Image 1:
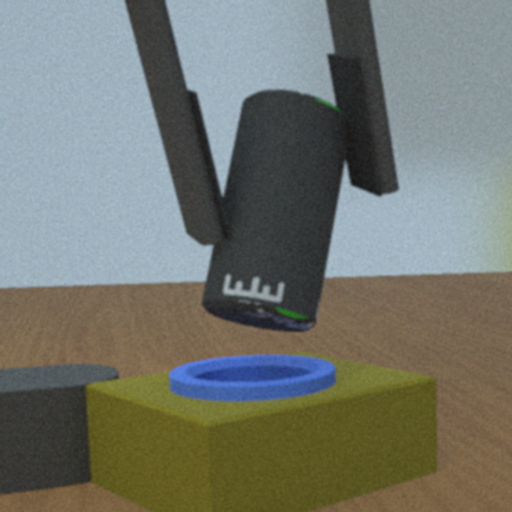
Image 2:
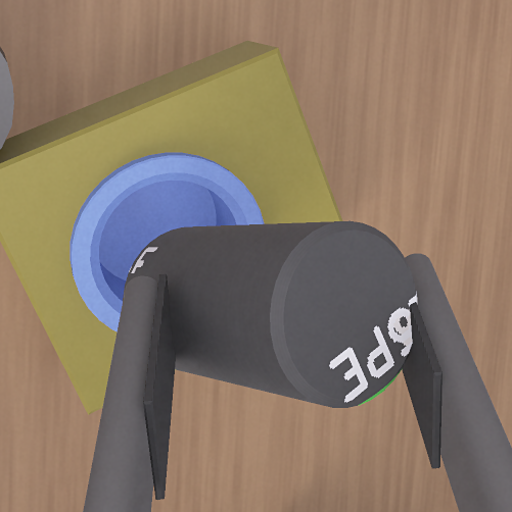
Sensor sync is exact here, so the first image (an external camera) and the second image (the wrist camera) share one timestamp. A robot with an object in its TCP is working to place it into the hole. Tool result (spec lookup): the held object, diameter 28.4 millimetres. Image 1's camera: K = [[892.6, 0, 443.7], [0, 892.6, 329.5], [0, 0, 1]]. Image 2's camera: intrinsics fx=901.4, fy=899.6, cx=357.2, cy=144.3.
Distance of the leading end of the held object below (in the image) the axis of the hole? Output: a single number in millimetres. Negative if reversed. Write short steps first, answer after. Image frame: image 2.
Leading end at [187, 297], hole at [173, 251]
Gap along the axis ≈ 13.2 mm
Pushed straight in, it lands at [174, 277]
Its miss has a component of 26.6 px down in the image
Scale that way ≈ 4.48 px/mm
Offset = 26.6 / 4.48 = 5.9 mm
So: +5.9

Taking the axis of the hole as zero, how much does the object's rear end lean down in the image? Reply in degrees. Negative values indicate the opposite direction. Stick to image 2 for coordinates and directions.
-13
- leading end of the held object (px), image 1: [258, 320]
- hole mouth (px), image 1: [253, 368]
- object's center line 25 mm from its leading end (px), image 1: [276, 224]
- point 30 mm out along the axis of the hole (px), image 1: [250, 250]
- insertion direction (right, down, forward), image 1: [0.00, 0.99, 0.14]
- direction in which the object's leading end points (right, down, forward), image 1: [-0.15, 0.97, -0.19]
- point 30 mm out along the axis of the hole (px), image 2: [204, 296]
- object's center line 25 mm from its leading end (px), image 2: [250, 303]
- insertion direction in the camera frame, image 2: [-0.38, -0.17, 0.91]
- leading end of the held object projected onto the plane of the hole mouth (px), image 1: [259, 372]

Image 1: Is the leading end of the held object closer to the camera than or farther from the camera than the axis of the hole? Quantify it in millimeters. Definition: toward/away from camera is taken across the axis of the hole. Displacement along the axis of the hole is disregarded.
5.8 mm closer

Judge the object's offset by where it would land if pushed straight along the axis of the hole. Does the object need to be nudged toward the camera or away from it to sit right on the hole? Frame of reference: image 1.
Away from it
